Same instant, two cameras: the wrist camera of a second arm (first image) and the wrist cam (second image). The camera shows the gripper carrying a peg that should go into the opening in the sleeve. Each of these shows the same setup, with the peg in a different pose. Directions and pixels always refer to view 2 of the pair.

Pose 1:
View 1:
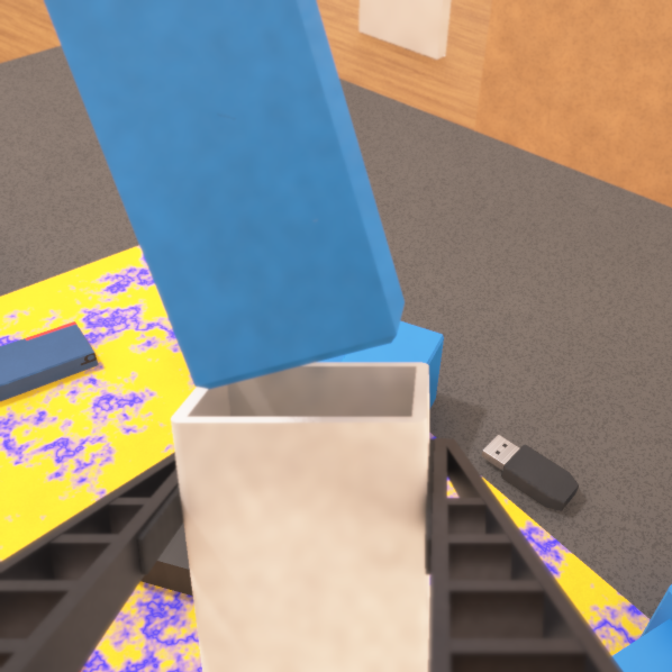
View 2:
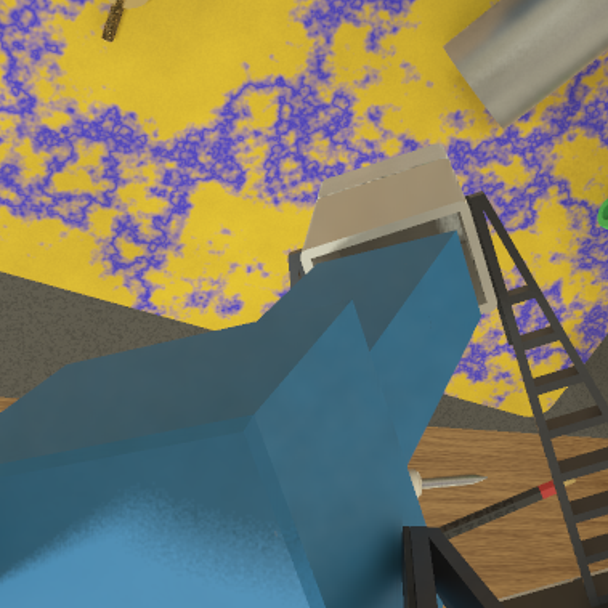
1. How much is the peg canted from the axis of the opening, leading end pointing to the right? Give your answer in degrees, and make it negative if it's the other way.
+15

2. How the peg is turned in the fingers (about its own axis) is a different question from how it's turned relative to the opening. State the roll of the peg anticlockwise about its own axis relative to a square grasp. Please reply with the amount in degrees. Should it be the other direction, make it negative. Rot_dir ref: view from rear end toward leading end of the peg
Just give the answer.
+19

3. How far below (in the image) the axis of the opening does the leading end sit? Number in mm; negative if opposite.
-0.3

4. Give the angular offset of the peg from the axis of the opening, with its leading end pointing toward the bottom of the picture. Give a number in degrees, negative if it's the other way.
-3
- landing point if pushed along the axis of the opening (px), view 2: [399, 279]

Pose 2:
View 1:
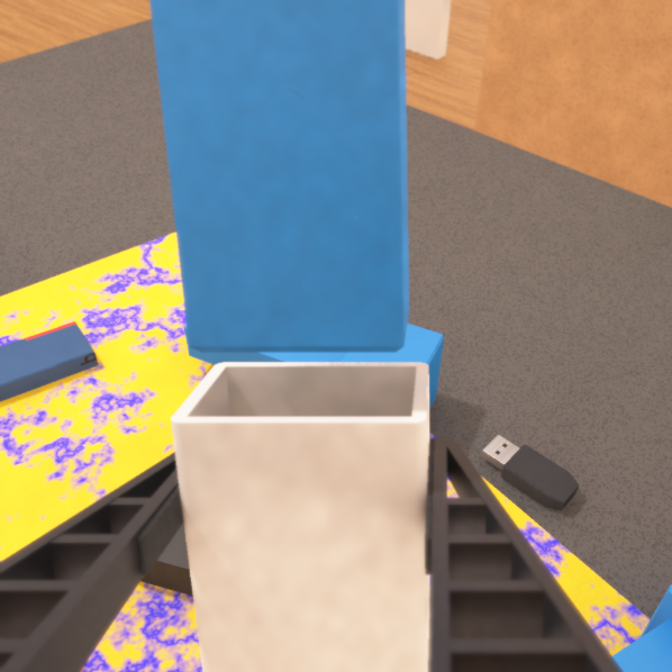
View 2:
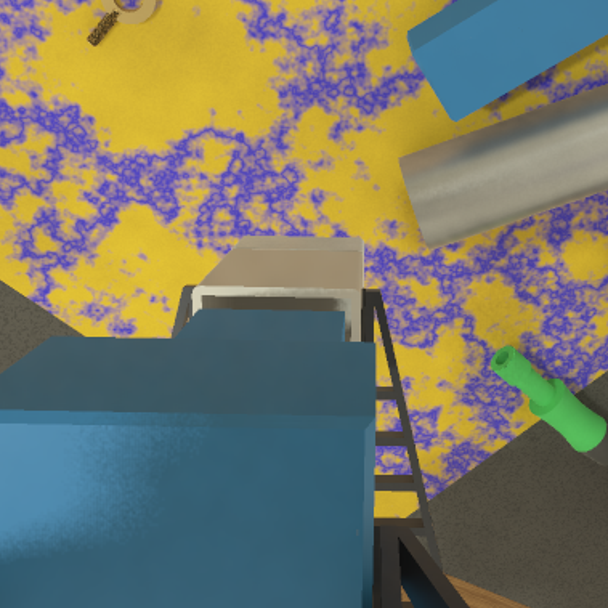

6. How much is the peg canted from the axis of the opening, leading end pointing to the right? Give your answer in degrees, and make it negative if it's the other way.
0

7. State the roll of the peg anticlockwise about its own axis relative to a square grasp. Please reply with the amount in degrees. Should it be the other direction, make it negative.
0

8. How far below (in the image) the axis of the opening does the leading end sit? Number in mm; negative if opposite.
-0.2

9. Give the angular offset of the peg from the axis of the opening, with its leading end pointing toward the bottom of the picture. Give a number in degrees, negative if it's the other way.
0
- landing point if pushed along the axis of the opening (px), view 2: [276, 342]
